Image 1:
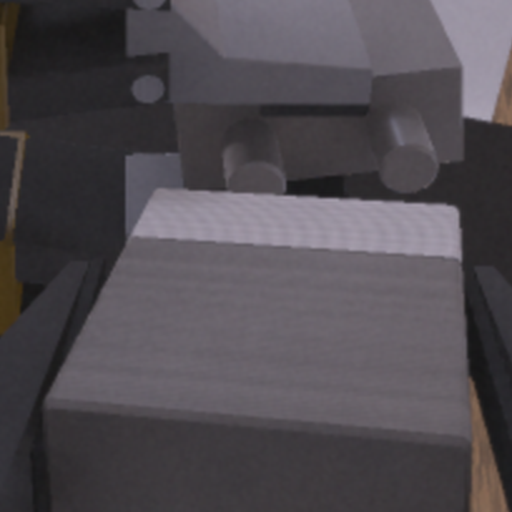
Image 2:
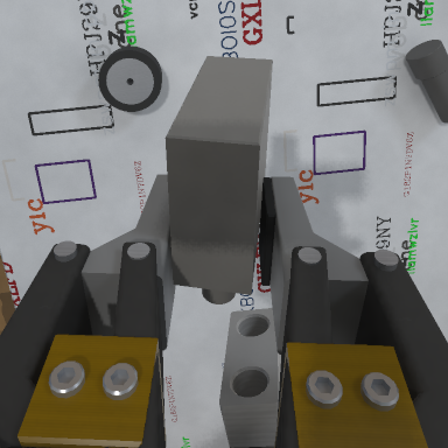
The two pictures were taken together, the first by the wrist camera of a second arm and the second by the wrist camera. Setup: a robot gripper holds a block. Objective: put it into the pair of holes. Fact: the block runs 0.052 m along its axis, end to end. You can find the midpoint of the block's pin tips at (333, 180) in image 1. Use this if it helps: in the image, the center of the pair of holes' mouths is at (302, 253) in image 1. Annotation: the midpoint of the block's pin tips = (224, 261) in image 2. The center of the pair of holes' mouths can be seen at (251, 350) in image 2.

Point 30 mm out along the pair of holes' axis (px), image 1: (322, 160)
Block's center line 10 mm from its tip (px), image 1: (323, 141)
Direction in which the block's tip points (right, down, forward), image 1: [0.05, 0.43, -0.90]
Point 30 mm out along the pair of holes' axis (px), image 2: (232, 259)
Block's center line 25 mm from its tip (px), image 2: (226, 188)
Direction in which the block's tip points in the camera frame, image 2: [0.00, 0.87, 0.48]
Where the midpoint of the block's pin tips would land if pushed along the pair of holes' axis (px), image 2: (243, 347)
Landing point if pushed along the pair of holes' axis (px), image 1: (316, 272)

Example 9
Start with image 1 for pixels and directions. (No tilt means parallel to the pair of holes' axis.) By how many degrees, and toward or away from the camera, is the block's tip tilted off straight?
11 degrees, away from the camera.

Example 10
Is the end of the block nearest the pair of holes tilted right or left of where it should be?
right

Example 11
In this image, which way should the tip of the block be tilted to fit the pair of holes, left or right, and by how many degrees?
Left, 15 degrees

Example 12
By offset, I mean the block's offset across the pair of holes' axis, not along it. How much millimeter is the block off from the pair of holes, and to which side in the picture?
2.2 mm to the right

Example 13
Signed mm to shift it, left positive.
2.2 mm

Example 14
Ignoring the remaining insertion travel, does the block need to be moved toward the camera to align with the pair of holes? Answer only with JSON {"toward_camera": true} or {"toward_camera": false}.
{"toward_camera": true}

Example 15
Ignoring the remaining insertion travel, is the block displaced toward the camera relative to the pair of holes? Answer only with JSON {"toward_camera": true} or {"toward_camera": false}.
{"toward_camera": false}

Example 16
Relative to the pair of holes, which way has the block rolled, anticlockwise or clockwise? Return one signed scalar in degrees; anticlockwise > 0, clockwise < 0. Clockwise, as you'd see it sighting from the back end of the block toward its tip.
-4

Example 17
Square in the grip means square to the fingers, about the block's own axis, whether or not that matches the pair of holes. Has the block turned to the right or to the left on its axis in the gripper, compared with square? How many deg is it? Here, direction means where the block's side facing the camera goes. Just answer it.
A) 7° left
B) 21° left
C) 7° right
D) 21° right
A
